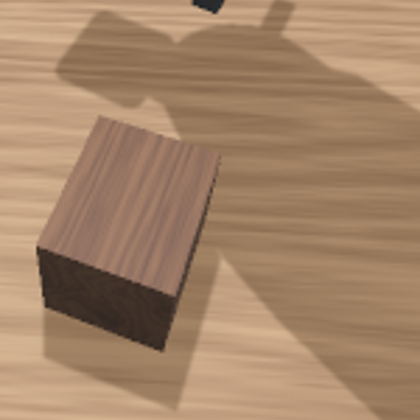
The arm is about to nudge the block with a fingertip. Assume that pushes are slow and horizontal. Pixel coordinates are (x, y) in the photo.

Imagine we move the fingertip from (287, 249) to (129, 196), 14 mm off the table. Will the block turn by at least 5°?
Yes
